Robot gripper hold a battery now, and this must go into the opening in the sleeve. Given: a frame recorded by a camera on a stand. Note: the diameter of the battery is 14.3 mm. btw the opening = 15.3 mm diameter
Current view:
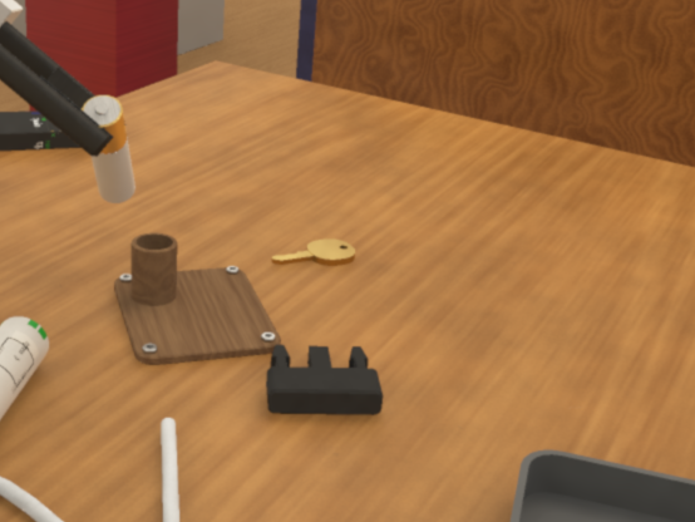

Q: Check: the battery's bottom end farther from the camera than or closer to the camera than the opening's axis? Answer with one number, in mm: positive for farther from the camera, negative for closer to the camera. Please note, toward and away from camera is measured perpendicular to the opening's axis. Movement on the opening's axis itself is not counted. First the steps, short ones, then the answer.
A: Tip at x=117, y=188, opening at x=154, y=241
Gap along the axis ≈ 27.2 mm
Pushed straight in, it lands at x=117, y=251
Its miss has a component of 9.1 px closer to the camera
Scale that way ≈ 1.05 px/mm
Offset = 9.1 / 1.05 = 8.7 mm
Answer: -8.7
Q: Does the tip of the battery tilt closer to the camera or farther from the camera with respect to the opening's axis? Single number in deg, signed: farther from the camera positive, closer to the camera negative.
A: +34
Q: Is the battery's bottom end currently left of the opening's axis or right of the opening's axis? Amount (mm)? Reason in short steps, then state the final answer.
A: Tip at x=117, y=188, opening at x=154, y=241
Gap along the axis ≈ 27.2 mm
Pushed straight in, it lands at x=117, y=251
Its miss has a component of 37.0 px left
Scale that way ≈ 2.48 px/mm
Offset = 37.0 / 2.48 = 14.9 mm
Answer: 14.9 mm left
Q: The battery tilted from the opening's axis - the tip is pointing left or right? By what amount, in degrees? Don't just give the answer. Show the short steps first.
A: Tip at x=117, y=188
50 mm back along its center line: x=101, y=110
If it were straight, that would be at x=116, y=65
The difference has a component of 13.0 px left
At about 2.78 px/mm, that's 13.0 / 2.78 = 4.7 mm
Its rear end leans asin(4.7 / 50) = 5° that way, so its tip points right
Answer: 5° right
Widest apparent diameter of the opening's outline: 37 px
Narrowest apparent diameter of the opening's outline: 16 px
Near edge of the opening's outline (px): x=154, y=249
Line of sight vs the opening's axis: 65°
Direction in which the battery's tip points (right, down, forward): [-0.04, 0.53, 0.85]
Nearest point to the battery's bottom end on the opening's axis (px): x=155, y=180
